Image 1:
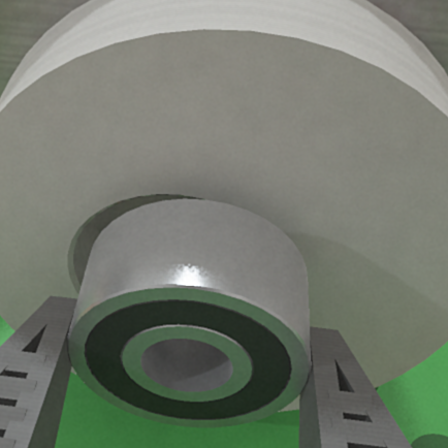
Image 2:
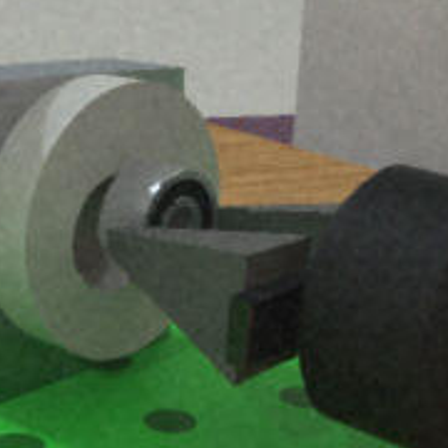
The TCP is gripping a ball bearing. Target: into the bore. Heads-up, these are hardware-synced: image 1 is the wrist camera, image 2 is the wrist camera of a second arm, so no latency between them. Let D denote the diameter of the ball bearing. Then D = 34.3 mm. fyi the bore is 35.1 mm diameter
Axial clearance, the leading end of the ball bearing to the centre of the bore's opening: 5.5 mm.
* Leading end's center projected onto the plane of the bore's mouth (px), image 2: [126, 212]
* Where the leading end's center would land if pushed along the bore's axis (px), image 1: [198, 256]
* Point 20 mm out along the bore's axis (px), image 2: [167, 247]
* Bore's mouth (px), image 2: [117, 233]
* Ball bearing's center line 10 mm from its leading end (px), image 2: [165, 223]
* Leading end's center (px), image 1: [196, 281]
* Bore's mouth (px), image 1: [174, 277]
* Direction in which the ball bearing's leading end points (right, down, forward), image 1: [0.12, -0.72, 0.68]
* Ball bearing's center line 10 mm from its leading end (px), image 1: [190, 332]
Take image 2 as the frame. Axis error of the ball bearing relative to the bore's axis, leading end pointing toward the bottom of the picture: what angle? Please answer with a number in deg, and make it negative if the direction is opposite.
-1
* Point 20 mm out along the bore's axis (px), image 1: [160, 376]
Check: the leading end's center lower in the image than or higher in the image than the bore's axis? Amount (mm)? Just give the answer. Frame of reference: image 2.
7 mm higher
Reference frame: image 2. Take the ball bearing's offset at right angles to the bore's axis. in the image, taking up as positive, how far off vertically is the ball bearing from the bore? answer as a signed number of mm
+7 mm
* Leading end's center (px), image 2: [139, 216]
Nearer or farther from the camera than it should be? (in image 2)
farther
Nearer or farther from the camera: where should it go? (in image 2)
nearer
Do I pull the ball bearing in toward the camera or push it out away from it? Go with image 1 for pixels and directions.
Push it out away from the camera, 6 mm.
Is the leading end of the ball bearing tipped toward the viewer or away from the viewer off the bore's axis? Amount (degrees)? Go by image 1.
1 deg toward
